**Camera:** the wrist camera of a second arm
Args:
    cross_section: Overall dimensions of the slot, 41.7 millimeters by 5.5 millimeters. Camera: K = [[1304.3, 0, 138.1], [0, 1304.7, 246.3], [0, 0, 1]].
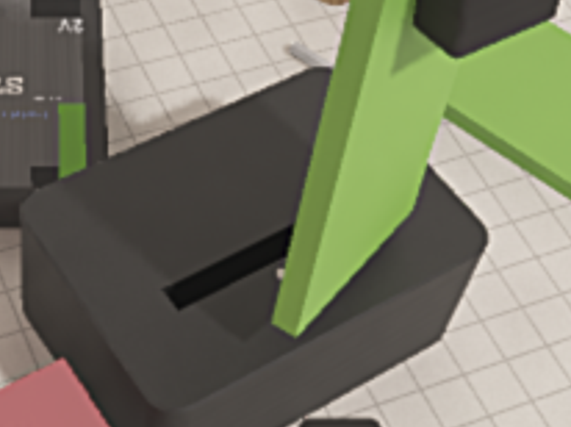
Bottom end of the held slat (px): (345, 264)
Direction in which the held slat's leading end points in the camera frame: [-0.09, 0.70, 0.71]
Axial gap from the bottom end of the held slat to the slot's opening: 7.3 mm
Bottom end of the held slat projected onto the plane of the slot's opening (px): (337, 287)
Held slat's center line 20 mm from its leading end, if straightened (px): (368, 195)
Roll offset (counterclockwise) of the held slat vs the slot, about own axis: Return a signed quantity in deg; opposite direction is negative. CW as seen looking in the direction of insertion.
20
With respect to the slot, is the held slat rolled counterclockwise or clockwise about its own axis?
Counterclockwise
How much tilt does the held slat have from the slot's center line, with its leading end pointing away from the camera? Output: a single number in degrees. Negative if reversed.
-9
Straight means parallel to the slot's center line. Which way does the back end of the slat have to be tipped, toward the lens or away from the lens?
Toward the lens
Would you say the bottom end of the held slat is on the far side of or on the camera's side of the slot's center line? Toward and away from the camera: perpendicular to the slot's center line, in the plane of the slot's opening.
Camera's side
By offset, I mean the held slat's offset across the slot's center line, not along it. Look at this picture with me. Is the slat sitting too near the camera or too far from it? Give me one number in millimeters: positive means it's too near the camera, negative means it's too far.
+2.9 mm
